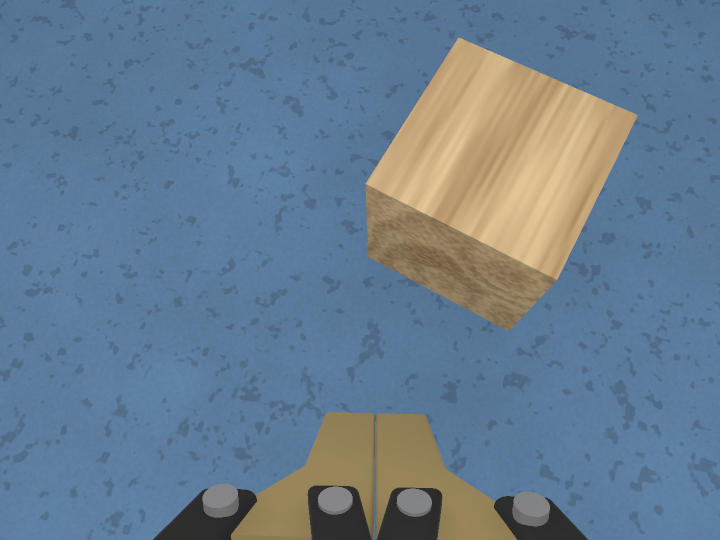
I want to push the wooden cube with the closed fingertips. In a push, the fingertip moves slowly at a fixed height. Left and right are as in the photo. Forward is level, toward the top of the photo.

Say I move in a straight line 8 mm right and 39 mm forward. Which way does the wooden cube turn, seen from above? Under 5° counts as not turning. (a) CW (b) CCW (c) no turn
a

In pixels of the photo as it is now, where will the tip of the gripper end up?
(413, 238)

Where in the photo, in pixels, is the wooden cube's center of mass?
(485, 194)
